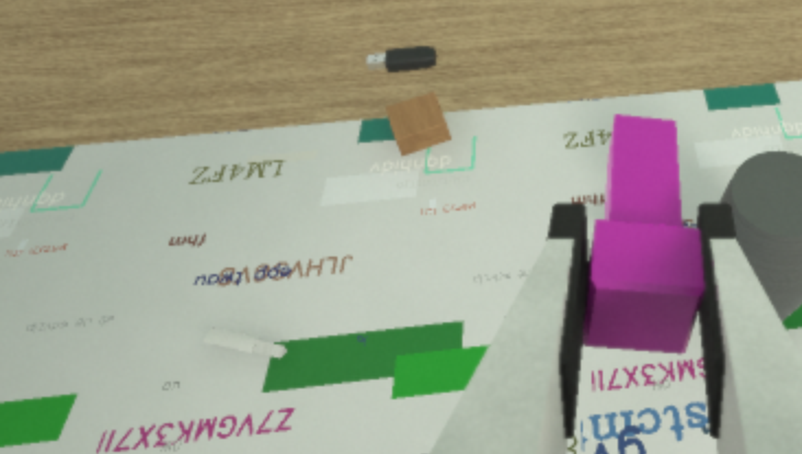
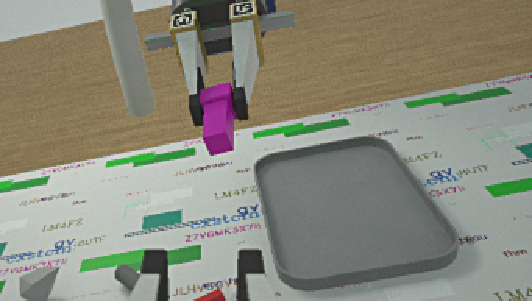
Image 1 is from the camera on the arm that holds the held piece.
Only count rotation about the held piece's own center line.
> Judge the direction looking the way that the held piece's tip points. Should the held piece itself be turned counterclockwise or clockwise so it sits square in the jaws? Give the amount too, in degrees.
7.9° counterclockwise
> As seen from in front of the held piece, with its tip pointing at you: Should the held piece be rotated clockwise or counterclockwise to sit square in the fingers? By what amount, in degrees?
7.9° clockwise
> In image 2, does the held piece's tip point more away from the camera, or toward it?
toward
